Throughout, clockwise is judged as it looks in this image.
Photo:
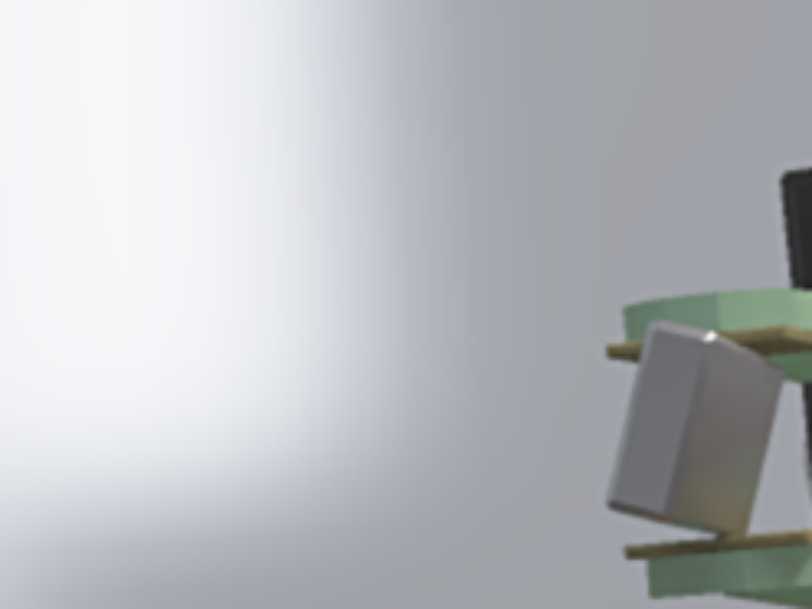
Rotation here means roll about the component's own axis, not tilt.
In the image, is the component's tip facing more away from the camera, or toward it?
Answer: toward
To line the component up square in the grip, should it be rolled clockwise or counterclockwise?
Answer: counterclockwise
